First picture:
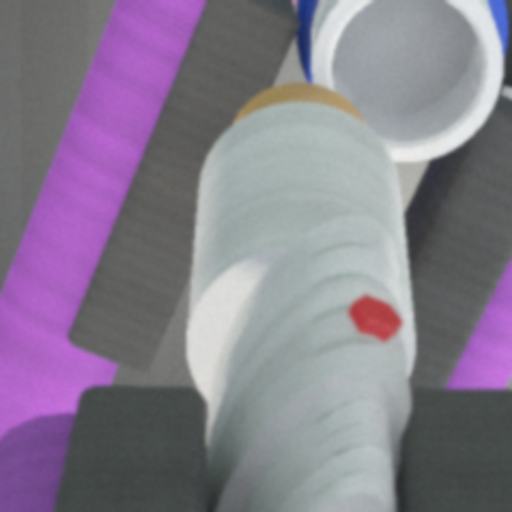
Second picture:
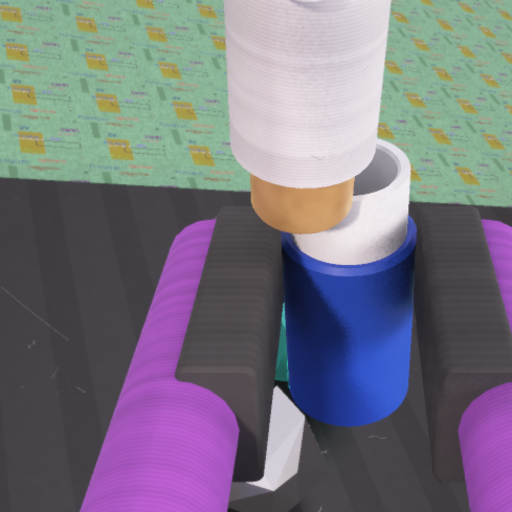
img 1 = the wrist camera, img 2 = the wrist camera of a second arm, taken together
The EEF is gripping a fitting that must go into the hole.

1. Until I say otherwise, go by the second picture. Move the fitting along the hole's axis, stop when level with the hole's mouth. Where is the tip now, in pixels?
[302, 208]
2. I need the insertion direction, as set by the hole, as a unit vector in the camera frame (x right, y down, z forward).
[0.00, 0.77, 0.64]
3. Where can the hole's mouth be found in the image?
[348, 166]
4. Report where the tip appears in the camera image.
[301, 201]
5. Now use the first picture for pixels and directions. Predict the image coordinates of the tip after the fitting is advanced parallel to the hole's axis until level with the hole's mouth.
[299, 142]
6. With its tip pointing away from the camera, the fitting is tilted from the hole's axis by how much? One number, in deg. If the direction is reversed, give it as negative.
-7.4
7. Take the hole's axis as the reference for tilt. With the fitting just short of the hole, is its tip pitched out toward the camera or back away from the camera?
Out toward the camera
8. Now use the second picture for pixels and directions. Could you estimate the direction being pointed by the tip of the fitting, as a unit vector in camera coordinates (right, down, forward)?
[-0.06, 0.69, 0.72]
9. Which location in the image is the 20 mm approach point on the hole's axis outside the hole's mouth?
[348, 25]
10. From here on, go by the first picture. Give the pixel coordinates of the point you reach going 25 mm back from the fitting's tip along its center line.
[300, 289]
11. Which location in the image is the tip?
[299, 146]
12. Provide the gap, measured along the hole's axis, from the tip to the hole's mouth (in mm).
1.1
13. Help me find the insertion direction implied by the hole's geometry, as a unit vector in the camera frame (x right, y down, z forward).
[0.00, -0.53, 0.85]
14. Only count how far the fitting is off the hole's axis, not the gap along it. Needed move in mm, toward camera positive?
5.8 mm
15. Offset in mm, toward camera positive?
-5.8 mm
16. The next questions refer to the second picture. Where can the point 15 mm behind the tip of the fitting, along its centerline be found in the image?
[304, 101]
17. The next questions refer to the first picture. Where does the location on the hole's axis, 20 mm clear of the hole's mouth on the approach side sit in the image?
[419, 143]
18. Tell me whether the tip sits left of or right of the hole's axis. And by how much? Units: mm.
10.0 mm left
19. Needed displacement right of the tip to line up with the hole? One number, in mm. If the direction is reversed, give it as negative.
10.0
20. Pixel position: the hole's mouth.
[407, 69]
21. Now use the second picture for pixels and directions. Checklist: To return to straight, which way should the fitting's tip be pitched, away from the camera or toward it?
The tip should be pitched 6.6° toward the camera.
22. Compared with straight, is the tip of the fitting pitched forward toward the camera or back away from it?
The tip is pitched back away from the camera.
